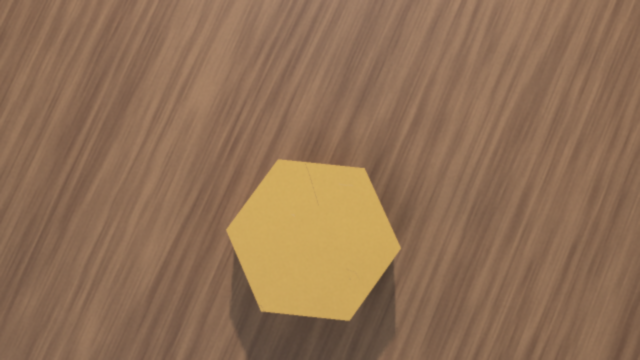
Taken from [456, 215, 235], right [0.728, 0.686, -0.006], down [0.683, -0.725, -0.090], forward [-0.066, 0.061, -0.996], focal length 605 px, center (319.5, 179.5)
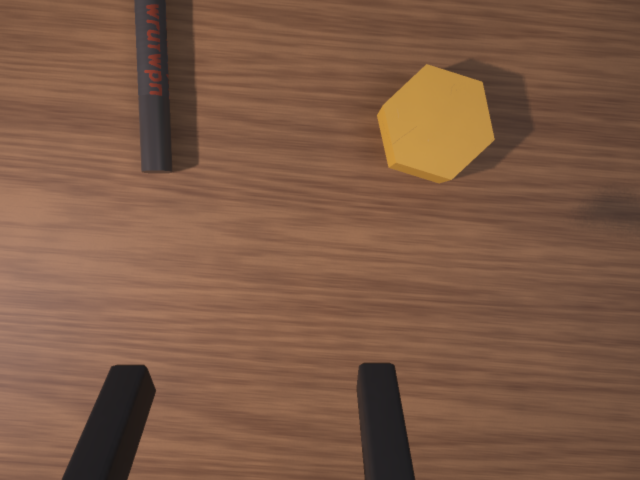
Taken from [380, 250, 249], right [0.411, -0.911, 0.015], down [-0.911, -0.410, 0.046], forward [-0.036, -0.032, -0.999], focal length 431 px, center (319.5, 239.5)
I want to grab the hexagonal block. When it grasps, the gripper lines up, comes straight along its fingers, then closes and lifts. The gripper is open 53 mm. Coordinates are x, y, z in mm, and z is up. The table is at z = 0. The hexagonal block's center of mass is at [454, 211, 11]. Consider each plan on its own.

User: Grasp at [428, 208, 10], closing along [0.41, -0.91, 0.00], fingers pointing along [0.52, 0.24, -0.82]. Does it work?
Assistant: No

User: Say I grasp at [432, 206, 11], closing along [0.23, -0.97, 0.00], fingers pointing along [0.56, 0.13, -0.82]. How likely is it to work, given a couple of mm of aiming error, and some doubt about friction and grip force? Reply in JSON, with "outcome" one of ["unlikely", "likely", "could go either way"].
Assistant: {"outcome": "could go either way"}
